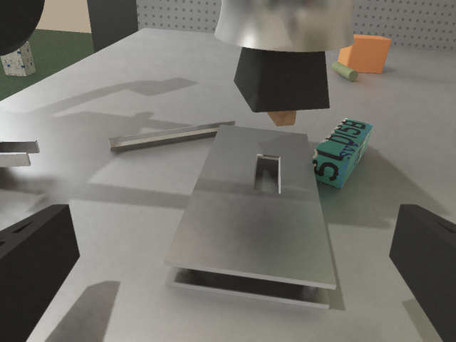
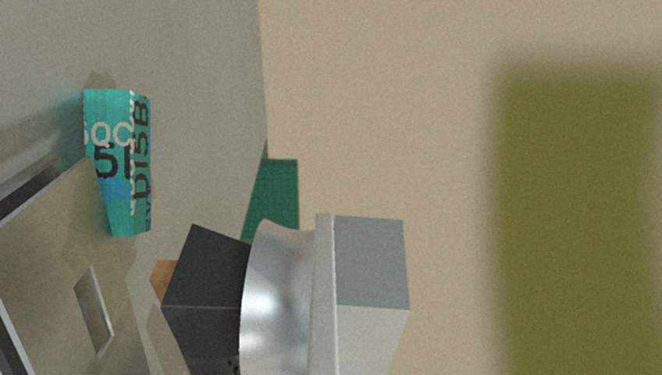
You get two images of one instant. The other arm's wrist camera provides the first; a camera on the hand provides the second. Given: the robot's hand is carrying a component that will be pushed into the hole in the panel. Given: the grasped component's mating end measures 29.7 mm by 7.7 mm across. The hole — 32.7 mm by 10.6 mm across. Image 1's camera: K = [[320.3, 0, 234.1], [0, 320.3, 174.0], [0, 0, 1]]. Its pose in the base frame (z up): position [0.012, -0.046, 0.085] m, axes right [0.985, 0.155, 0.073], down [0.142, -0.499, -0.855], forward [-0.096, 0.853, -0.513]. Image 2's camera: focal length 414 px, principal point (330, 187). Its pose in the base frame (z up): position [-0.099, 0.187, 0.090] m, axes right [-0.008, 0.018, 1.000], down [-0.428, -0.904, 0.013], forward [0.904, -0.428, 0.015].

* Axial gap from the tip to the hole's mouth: 25.2 mm
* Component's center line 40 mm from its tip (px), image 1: (284, 13)
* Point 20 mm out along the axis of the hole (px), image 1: (273, 131)
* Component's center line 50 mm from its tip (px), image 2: (310, 304)
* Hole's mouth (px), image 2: (95, 313)
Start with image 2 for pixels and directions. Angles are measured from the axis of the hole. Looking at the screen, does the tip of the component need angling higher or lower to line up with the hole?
Lower
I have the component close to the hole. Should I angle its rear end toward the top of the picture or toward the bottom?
Top
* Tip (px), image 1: (275, 112)
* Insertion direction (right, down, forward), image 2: [-1.00, -0.01, -0.02]
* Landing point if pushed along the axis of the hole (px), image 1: (268, 162)
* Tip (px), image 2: (163, 293)
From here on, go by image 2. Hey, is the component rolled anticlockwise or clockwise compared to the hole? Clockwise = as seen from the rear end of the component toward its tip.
Anticlockwise
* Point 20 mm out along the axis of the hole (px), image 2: (153, 314)
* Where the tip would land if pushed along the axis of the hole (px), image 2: (88, 293)
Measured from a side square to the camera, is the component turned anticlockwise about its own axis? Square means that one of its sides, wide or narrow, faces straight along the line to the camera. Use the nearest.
No
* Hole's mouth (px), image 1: (267, 171)
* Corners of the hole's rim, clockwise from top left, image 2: (91, 266), (113, 335), (99, 359), (74, 287)
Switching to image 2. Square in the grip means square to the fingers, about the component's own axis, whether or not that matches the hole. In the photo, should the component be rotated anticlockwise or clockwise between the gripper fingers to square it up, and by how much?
It should be rotated 17° clockwise between the fingers.
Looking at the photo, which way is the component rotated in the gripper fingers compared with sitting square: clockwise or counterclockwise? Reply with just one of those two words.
counterclockwise
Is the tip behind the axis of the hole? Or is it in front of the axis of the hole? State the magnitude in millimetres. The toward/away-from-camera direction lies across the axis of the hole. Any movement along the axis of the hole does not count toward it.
In front, 6.5 mm
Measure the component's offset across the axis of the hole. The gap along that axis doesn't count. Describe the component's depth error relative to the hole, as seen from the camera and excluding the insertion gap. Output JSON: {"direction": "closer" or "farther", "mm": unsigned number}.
{"direction": "closer", "mm": 6.5}
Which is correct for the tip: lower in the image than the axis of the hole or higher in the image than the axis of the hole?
Higher
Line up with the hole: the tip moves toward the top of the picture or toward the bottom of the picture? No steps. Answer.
Down
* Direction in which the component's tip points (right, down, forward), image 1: [-0.02, 0.84, 0.54]
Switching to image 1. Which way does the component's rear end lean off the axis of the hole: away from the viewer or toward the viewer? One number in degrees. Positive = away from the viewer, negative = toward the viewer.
-2
